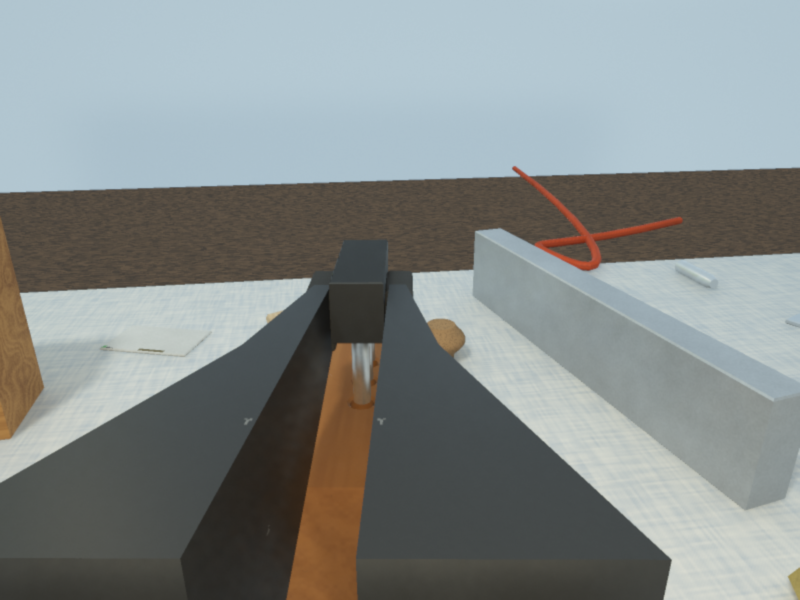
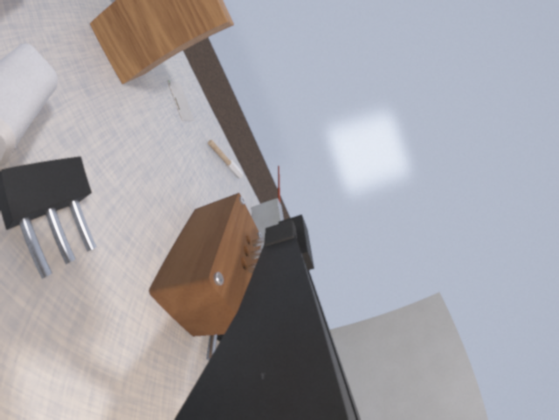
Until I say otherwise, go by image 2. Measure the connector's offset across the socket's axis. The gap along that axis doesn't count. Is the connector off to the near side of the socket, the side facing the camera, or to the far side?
near
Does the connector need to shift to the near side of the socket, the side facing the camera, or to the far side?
far
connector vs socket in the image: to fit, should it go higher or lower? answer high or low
high
